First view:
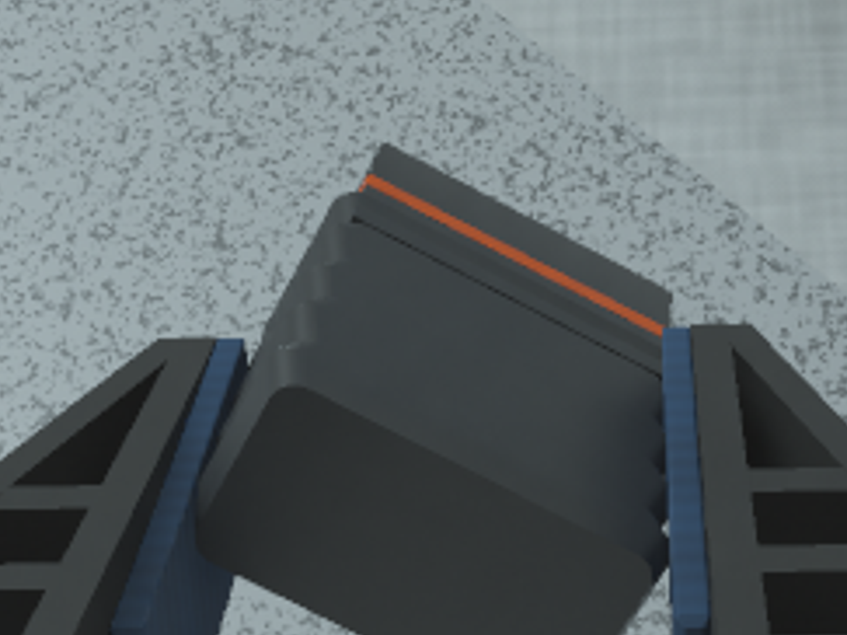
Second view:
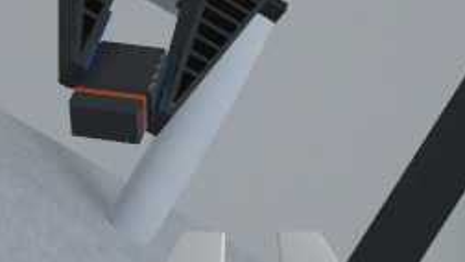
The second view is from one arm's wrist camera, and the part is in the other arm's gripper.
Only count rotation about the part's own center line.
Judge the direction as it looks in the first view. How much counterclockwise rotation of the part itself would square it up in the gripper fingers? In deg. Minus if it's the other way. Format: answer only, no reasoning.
30
